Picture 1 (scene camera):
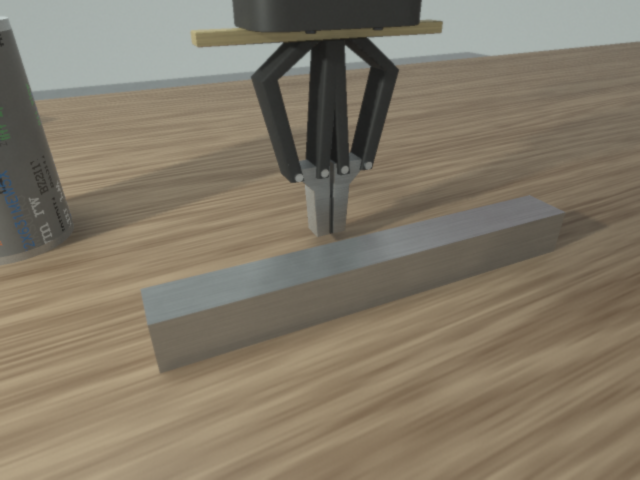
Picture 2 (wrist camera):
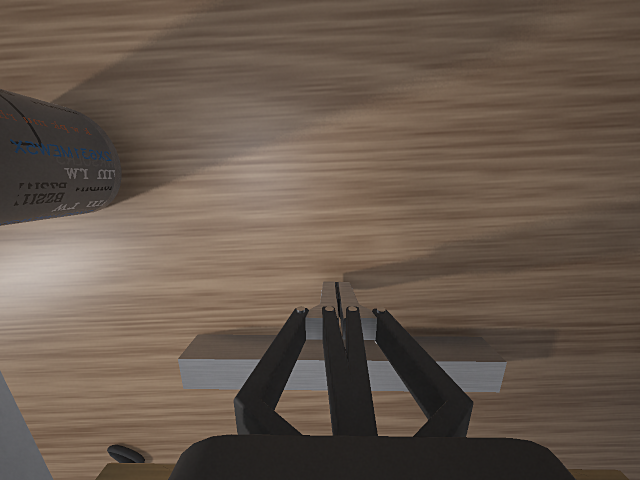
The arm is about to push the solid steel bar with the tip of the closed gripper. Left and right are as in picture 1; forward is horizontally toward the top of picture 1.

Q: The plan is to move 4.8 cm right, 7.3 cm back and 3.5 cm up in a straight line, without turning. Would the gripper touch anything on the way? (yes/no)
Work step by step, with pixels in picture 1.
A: Path of the gripper's tip: (326, 229) to (441, 240)
Height above the table: 0.8 cm to 4.2 cm
After 4.0 cm, a finger hits the solid steel bar at (357, 236).
Answer: yes
